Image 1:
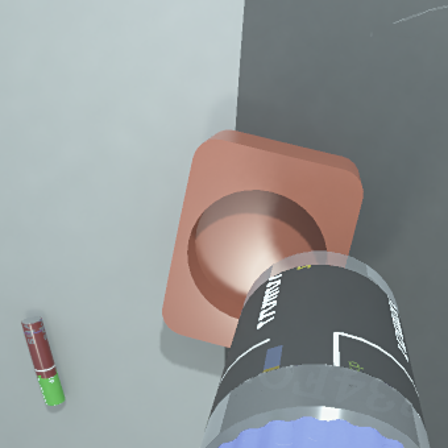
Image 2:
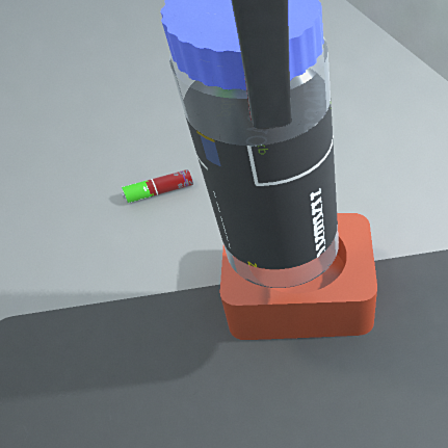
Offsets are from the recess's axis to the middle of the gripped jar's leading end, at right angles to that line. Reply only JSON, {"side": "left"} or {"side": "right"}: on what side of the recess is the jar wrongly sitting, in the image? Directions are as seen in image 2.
{"side": "left"}
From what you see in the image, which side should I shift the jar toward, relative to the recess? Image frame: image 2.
The right
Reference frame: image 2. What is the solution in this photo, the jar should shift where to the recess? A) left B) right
B
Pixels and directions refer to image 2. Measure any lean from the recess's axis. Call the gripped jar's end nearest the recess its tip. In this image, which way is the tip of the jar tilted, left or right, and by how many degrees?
Right, 3 degrees
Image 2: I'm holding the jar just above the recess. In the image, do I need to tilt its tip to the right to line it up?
No
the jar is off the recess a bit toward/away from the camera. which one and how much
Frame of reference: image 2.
toward, 26.5 mm
